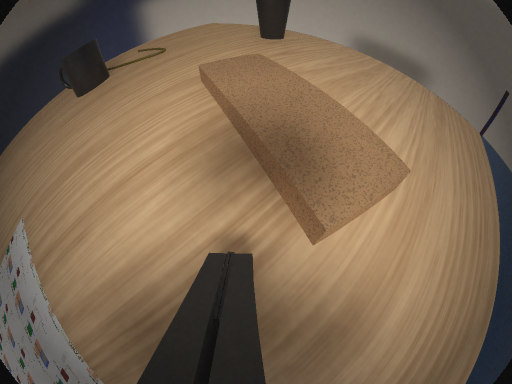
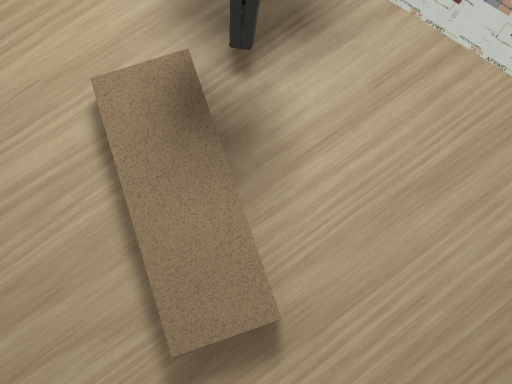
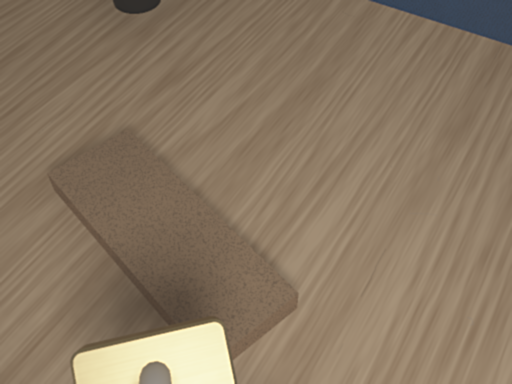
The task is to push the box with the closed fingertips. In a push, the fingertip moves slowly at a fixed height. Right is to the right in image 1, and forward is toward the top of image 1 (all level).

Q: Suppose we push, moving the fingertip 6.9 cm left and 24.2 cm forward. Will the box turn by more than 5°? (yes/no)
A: no

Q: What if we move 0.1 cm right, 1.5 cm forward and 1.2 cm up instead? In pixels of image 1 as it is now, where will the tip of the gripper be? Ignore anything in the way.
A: [232, 223]

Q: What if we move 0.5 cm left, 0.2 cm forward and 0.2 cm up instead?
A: [219, 262]

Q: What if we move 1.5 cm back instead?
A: [231, 305]

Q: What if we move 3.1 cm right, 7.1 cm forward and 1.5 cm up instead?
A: [294, 123]

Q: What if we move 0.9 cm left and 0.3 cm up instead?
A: [209, 266]
